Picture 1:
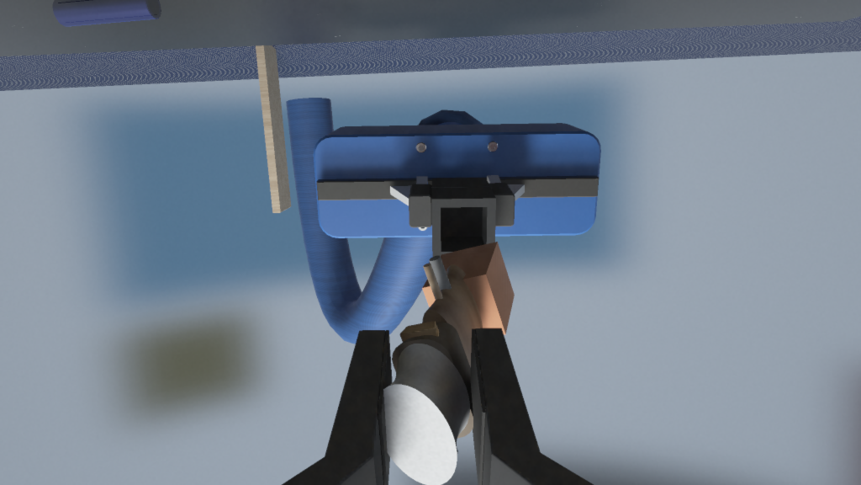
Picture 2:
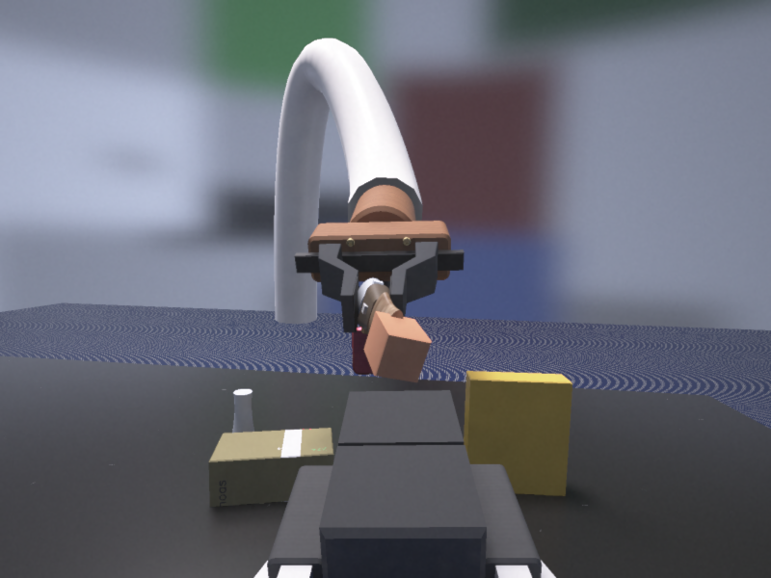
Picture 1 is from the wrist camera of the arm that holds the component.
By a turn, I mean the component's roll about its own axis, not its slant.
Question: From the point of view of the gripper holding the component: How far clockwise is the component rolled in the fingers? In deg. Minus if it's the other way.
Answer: -18.5

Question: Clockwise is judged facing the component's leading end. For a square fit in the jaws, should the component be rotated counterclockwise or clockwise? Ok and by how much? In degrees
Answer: counterclockwise, 18.5°

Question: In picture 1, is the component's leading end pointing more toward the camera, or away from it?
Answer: away
